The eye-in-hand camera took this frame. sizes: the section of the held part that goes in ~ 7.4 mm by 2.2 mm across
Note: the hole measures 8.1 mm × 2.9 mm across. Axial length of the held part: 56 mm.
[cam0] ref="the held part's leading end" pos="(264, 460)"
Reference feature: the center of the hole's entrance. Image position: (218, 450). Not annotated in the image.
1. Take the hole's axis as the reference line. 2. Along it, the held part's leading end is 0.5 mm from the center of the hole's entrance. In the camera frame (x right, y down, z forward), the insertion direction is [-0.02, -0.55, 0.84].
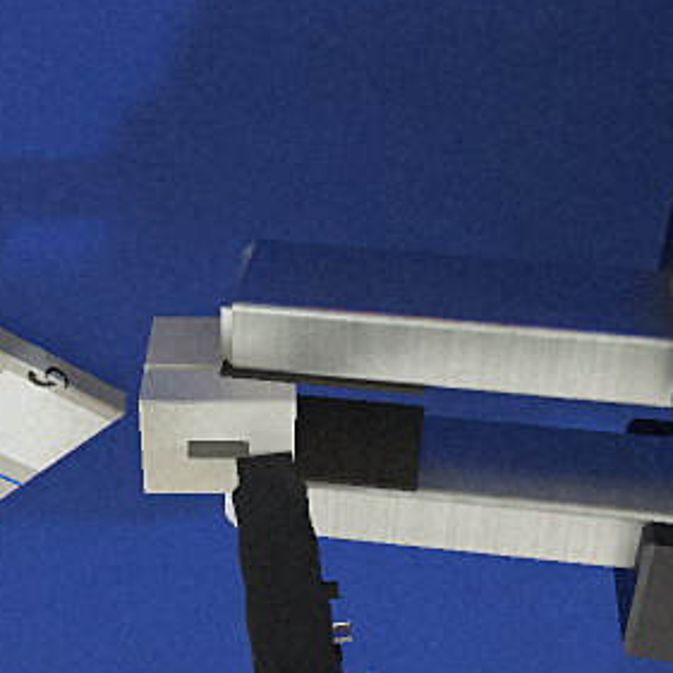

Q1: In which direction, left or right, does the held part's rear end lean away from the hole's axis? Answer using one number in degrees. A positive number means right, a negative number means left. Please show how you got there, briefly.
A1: Tip at (264, 460)
30 mm back along its center line: (289, 623)
If it were straight, that would be at (262, 619)
The difference has a component of 27.8 px right
At about 9.0 px/mm, that's 27.8 / 9.0 = 3.1 mm
Its rear end leans asin(3.1 / 30) = 6° that way, so its tip points left
Answer: 6
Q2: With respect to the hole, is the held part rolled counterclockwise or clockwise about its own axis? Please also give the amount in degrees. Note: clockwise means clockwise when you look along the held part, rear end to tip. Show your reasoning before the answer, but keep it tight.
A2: Across its tip, its midline runs from (236, 464) to (292, 457)
Matched to the hole, that would run from (236, 462) to (292, 459)
So it's rolled about 5° counterclockwise
Answer: 5 degrees counterclockwise
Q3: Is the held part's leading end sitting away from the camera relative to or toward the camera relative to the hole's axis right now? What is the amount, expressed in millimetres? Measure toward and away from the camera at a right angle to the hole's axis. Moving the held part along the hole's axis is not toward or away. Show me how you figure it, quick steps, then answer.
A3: Tip at (264, 460), hole at (218, 450)
Gap along the axis ≈ 0.5 mm
Pushed straight in, it lands at (264, 458)
Its miss has a component of 6.6 px away from the camera
Scale that way ≈ 6.18 px/mm
Offset = 6.6 / 6.18 = 1.1 mm
Answer: 1.1 mm away
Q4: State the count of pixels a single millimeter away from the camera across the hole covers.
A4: 6.2
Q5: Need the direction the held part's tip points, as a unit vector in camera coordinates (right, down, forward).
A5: [-0.12, -0.56, 0.82]
